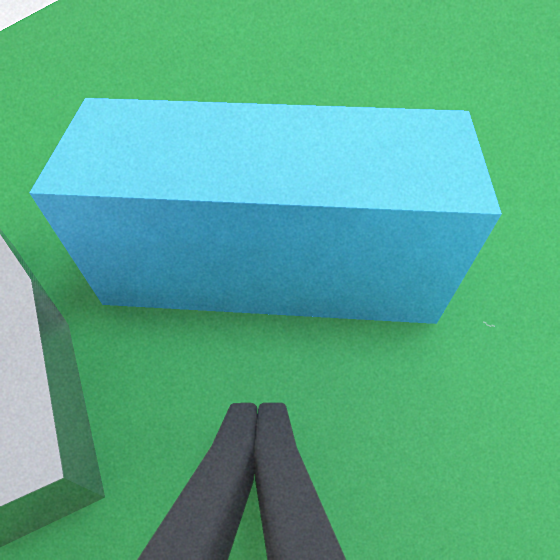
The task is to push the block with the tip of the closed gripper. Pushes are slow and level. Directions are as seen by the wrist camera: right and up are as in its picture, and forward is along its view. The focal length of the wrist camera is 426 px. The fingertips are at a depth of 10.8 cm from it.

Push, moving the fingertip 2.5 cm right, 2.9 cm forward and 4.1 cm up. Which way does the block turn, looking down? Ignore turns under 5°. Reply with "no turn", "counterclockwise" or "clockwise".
counterclockwise

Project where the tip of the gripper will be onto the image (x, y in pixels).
(341, 265)

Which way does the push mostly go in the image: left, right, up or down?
up

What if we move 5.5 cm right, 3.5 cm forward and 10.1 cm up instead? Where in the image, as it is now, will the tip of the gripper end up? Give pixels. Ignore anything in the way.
(427, 85)
